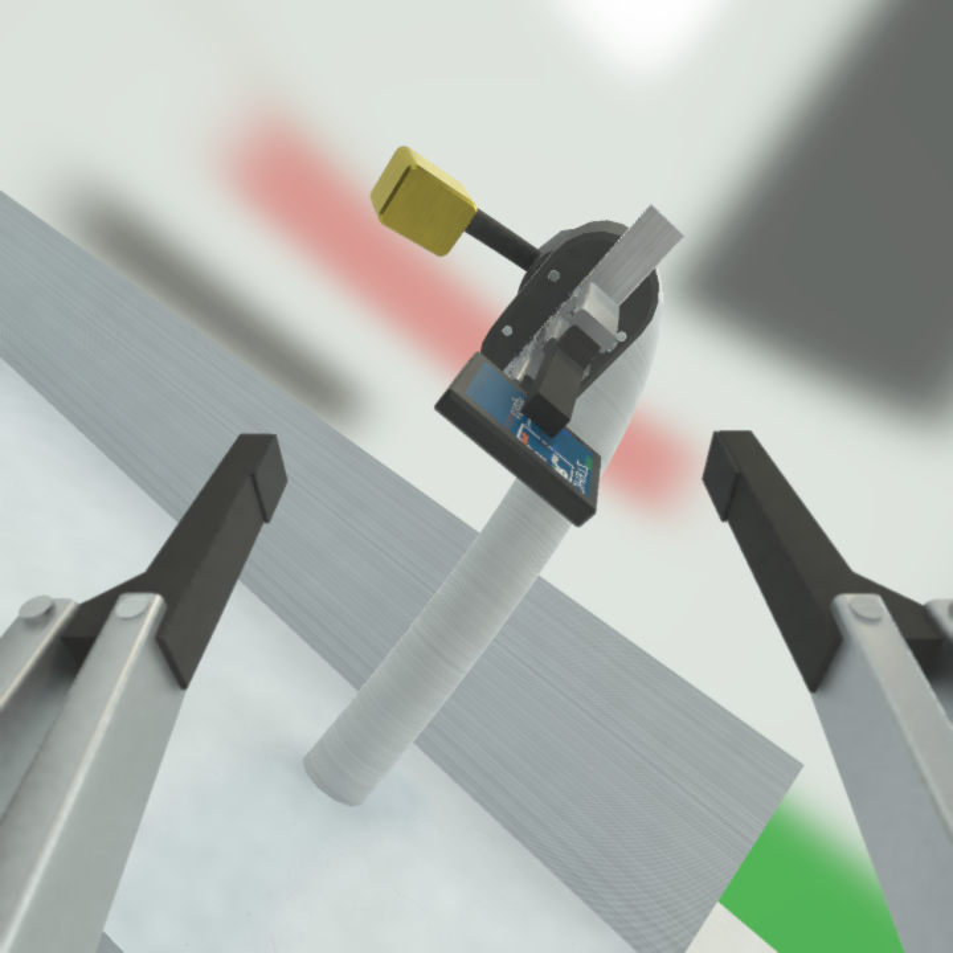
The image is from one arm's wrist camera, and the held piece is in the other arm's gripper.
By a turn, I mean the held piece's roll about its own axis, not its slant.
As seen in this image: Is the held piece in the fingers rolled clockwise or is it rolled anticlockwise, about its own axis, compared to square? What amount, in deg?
0 degrees

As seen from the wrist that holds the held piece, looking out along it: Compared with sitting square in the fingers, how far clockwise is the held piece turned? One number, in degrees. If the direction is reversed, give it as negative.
0
